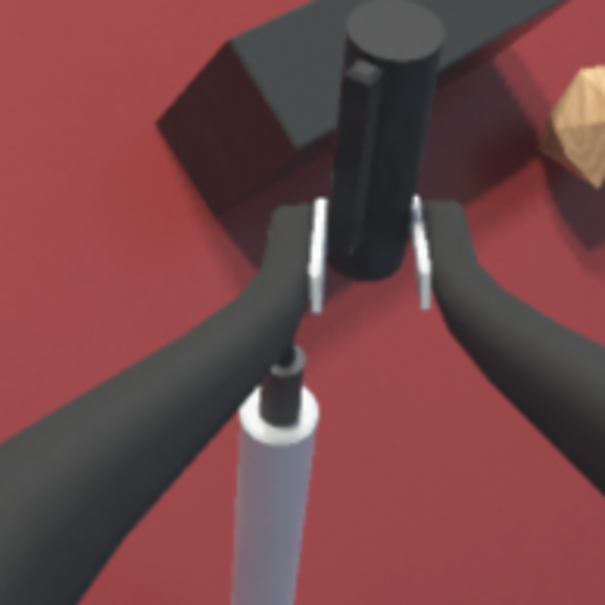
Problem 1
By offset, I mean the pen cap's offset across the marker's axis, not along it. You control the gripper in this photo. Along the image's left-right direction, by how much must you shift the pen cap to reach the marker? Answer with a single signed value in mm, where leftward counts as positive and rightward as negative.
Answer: +8.1 mm
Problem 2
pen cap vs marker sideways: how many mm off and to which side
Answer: 8.1 mm, right
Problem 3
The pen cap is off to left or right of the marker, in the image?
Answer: Right
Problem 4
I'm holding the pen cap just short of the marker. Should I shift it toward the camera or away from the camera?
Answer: I should shift it away from the camera.
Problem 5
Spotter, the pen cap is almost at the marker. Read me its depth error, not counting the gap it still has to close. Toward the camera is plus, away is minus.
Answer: +5.9 mm
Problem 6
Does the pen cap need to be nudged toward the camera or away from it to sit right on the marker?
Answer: Away from it
